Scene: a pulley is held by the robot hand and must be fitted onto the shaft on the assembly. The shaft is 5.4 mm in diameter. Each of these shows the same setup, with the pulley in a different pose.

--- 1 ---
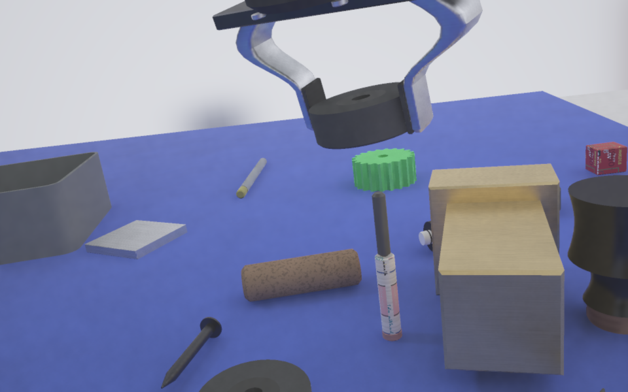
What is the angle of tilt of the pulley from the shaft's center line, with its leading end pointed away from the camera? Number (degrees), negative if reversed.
3
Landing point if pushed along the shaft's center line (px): [374, 192]
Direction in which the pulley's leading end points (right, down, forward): [0.25, 0.91, 0.33]

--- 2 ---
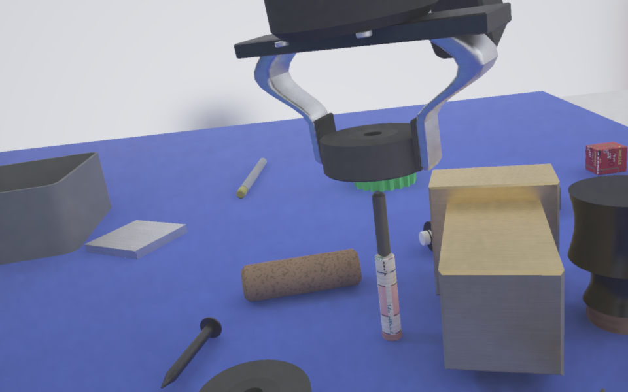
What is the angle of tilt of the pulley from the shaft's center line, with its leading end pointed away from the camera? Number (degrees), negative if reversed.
0
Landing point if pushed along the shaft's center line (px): [378, 192]
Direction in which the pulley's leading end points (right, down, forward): [0.13, 0.95, 0.29]
